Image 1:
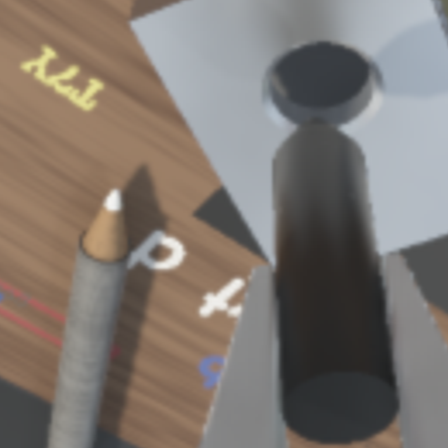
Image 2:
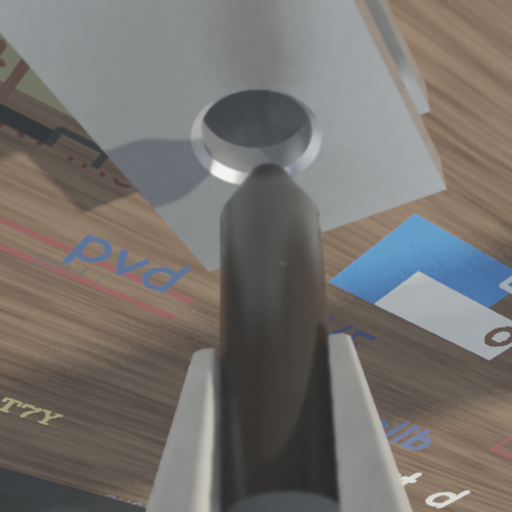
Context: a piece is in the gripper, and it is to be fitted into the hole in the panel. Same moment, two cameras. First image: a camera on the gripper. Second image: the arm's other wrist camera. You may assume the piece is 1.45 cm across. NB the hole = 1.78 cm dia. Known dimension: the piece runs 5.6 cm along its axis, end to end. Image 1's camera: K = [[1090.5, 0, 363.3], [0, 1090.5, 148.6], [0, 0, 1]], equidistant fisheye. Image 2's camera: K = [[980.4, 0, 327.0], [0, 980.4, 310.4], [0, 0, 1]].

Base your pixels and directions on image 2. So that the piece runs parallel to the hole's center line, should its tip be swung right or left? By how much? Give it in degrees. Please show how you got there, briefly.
Tip at [268, 177]
50 mm back along its center line: [280, 472]
If it were straight, that would be at [284, 473]
The difference has a component of 3.1 px left
At about 8.35 px/mm, that's 3.1 / 8.35 = 0.4 mm
Its rear end leans asin(0.4 / 50) = 0° that way
Final answer: 0°
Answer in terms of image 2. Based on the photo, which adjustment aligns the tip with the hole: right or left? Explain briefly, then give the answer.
Tip at [268, 177], hole at [256, 139]
Gap along the axis ≈ 9.7 mm
Pushed straight in, it lands at [266, 133]
Its miss has a component of 9.7 px right
Scale that way ≈ 6.37 px/mm
Offset = 9.7 / 6.37 = 1.5 mm
Final answer: left
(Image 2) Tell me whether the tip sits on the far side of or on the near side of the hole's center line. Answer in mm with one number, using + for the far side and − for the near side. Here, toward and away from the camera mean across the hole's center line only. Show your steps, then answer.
Image 2: tip at [268, 177], hole at [256, 139]
Image 1: tip at [315, 132], hole at [322, 91]
Let g be the gap along the axis, d the offset away from image 2's camera, and s the offset to the right in image 2
s ≈ 1.5 mm
In image 2 it looks 5.7 mm out along the axis: 0.68 g + 0.73 d - 0.01 s = 5.7
In image 1 it looks 6.4 mm out along the axis: 0.57 g - 0.82 d - 0.1 s = 6.4
Solving: g = 9.7 mm, d = -1.2 mm
Final answer: -1.2
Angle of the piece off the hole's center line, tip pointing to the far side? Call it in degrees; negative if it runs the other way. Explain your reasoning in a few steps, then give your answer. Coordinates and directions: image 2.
Tip at [268, 177]
50 mm back along its center line: [280, 472]
If it were straight, that would be at [284, 473]
The difference has a component of 1.4 px to the near side
At about 3.96 px/mm, that's 1.4 / 3.96 = 0.4 mm
Its rear end leans asin(0.4 / 50) = 0° that way
Final answer: 0
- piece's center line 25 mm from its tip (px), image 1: [325, 237]
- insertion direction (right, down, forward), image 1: [-0.08, -0.61, 0.79]
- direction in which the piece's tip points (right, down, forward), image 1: [-0.09, -0.61, 0.79]
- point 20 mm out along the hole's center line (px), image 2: [260, 234]
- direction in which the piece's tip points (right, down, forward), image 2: [-0.07, -0.79, 0.61]
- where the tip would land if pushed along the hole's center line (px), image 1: [313, 97]
